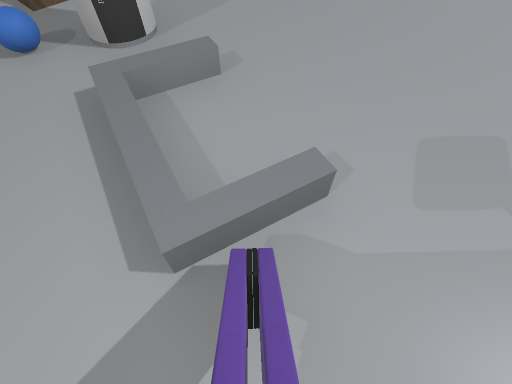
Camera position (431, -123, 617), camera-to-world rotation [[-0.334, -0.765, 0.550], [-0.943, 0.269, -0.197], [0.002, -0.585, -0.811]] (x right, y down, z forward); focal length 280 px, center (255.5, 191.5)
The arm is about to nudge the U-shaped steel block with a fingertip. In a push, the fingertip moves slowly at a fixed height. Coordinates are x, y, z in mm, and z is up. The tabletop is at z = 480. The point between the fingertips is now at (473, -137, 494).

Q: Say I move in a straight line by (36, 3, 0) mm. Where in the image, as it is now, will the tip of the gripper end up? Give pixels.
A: (224, 209)

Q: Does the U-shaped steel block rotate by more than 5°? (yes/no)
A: no

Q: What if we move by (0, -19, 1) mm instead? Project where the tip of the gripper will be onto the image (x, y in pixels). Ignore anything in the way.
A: (292, 258)

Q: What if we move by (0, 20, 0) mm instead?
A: (208, 287)

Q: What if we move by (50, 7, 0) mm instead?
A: (210, 190)
